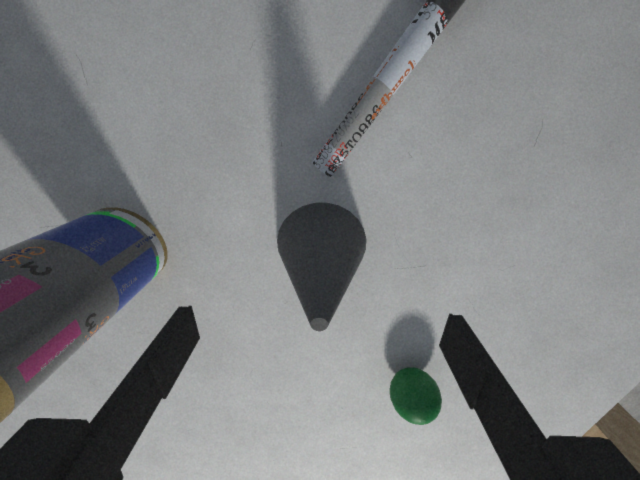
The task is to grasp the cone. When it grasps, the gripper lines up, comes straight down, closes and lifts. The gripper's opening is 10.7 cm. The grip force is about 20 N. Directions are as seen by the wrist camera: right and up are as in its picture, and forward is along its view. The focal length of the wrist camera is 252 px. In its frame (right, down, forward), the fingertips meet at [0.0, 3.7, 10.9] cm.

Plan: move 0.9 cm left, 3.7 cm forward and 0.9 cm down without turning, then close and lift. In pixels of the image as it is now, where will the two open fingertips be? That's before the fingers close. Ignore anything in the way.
[211, 316] and [396, 322]

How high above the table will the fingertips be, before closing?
7.1 cm

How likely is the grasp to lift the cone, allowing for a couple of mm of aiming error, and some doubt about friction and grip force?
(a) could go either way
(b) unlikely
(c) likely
a

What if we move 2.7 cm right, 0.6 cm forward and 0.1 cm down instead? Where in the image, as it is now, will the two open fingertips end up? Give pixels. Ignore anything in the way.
[261, 320] and [496, 328]

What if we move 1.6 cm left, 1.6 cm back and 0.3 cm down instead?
[131, 343] and [420, 352]

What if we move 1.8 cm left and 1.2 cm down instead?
[154, 348] and [401, 356]

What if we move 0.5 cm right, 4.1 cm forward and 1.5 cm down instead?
[238, 324] and [418, 330]
